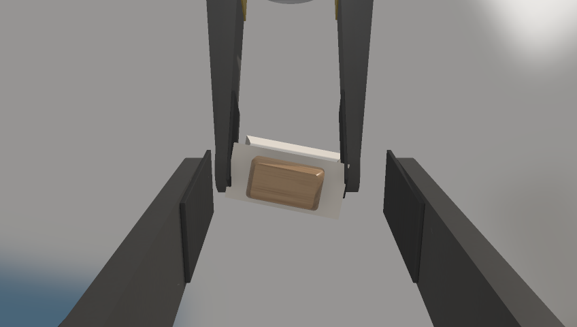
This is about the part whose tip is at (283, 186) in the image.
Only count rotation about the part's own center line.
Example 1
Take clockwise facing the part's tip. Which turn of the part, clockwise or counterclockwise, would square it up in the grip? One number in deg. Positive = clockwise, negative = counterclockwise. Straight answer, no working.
-11

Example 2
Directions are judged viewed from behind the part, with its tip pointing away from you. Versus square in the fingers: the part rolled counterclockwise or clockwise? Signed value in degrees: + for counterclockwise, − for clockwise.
11

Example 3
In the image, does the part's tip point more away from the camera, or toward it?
toward

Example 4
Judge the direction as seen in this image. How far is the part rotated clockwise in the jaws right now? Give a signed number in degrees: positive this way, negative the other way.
11
